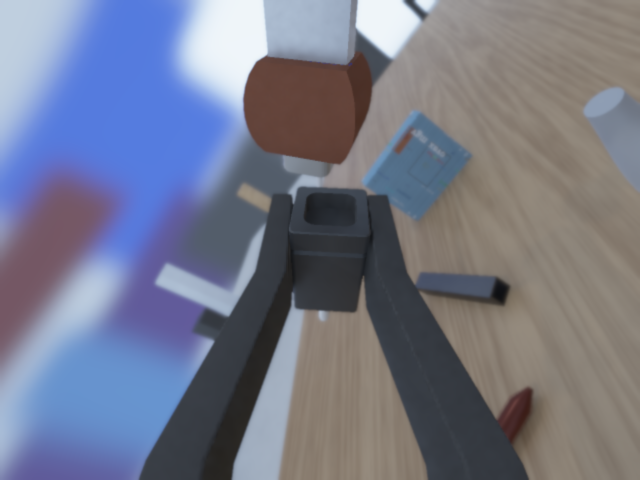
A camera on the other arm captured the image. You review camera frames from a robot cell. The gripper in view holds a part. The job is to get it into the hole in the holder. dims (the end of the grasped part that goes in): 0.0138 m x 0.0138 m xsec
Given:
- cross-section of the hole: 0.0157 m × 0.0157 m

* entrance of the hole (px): [330, 208]
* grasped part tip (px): [311, 163]
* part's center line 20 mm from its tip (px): [311, 93]
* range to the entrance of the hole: 9.7 cm
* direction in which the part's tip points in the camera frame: [-0.02, 0.72, 0.69]
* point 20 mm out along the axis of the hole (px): [333, 147]
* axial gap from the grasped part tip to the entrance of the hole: 10.3 mm
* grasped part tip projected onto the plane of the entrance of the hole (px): [311, 192]
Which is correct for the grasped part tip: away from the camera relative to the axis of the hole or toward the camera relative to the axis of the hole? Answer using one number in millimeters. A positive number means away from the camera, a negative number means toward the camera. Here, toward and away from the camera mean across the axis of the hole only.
8.2
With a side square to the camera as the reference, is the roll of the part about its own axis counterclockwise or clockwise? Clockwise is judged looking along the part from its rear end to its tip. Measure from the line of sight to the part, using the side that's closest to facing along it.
clockwise
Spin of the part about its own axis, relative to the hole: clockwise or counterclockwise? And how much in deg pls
14° clockwise
